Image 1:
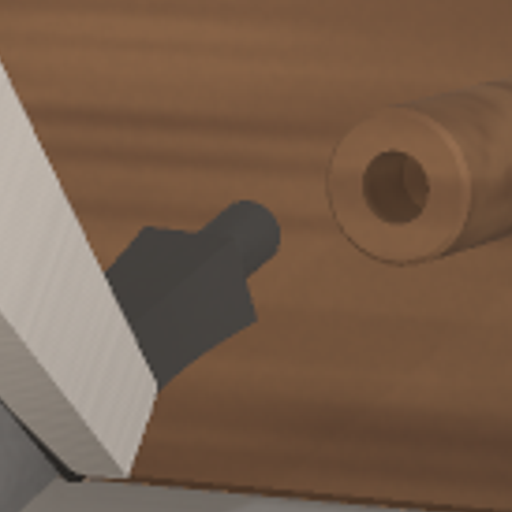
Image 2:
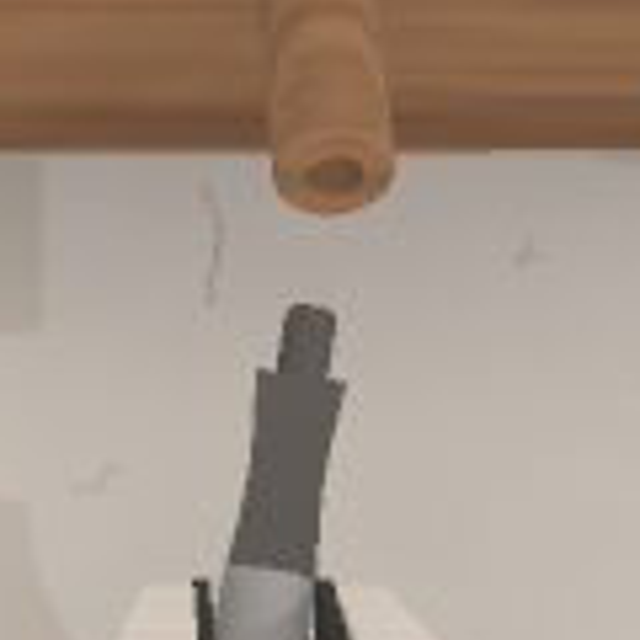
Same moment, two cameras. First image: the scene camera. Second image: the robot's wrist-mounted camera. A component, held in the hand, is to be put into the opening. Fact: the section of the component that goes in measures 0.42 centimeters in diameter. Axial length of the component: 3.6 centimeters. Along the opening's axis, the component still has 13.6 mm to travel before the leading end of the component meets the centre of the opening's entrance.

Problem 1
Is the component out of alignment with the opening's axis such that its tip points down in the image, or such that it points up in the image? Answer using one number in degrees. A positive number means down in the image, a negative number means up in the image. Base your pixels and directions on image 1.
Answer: -18
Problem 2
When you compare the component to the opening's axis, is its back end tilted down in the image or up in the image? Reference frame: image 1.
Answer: Down
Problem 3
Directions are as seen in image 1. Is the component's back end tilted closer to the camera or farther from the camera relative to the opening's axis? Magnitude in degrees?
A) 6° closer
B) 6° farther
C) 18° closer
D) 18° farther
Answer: D
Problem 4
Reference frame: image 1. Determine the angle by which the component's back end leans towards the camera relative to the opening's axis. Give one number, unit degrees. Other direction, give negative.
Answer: -18
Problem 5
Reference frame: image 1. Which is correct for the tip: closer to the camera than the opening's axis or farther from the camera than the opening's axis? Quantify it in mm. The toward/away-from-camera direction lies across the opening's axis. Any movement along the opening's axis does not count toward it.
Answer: Farther, 3 mm
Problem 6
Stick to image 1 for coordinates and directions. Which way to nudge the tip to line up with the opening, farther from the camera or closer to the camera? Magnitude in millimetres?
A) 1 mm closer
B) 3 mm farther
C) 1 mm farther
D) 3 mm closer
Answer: D
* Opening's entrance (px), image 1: (395, 187)
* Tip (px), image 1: (257, 225)
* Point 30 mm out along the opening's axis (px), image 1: (171, 249)
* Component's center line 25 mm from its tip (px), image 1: (15, 429)
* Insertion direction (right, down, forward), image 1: [0.46, -0.20, 0.87]
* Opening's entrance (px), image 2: (334, 176)
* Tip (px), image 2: (311, 311)
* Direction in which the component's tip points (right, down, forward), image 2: [0.16, -0.98, 0.12]
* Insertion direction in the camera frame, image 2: [-0.03, -0.87, 0.49]
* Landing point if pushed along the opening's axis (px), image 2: (299, 184)
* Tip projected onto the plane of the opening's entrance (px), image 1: (355, 198)
